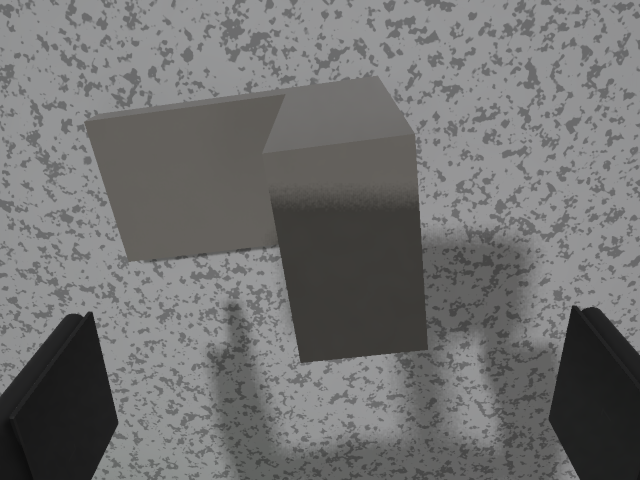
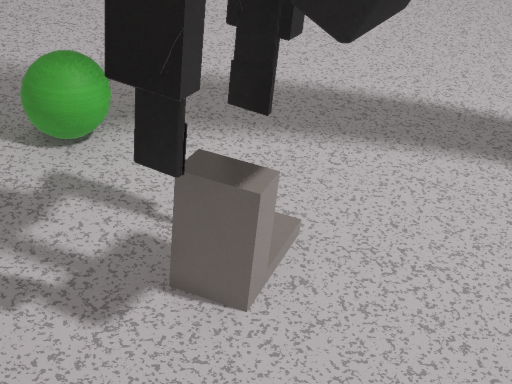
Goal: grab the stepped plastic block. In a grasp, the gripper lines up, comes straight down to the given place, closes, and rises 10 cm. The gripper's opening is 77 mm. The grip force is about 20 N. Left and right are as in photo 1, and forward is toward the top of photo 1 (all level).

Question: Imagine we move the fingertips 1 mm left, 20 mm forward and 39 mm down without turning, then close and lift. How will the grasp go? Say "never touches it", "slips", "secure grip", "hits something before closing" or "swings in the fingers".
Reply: secure grip

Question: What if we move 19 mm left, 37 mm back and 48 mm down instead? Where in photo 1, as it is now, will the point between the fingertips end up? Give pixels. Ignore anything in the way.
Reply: (262, 363)

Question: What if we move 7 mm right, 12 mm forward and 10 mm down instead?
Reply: (370, 278)
